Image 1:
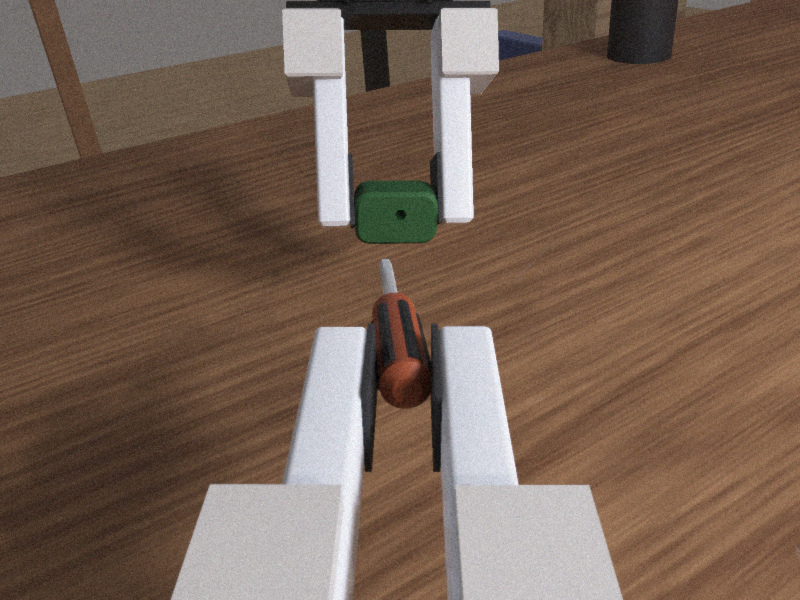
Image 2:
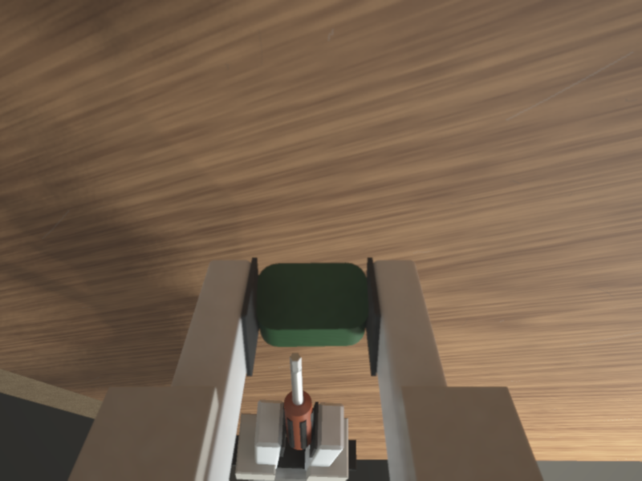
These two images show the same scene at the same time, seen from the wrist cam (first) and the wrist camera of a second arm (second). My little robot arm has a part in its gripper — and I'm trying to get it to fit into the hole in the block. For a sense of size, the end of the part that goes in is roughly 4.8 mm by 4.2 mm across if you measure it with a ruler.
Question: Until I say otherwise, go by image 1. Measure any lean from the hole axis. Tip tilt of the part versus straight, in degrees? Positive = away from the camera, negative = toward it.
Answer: +7°

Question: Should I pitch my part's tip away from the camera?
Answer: No.

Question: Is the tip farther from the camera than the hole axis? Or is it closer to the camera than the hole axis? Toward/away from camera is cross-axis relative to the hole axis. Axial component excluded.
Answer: Farther

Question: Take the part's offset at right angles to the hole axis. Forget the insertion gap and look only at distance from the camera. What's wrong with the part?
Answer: Too far from the camera.

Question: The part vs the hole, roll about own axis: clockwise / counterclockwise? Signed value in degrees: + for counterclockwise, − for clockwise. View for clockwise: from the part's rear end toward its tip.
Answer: 2
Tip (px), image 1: [385, 263]
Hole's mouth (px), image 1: [400, 215]
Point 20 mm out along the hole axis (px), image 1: [404, 233]
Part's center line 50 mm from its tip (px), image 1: [394, 316]
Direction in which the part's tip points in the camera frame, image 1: [-0.08, -0.37, 0.92]
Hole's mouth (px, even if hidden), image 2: [317, 321]
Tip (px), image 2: [295, 357]
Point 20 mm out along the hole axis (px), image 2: [317, 343]
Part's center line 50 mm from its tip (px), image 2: [298, 405]
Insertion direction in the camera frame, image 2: [0.01, -0.53, -0.85]
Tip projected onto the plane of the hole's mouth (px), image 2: [291, 314]
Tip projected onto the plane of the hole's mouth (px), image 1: [379, 220]

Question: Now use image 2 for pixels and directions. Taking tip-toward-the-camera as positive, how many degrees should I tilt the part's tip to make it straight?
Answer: 7 degrees

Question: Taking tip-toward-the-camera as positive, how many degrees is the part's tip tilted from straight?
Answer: -7 degrees
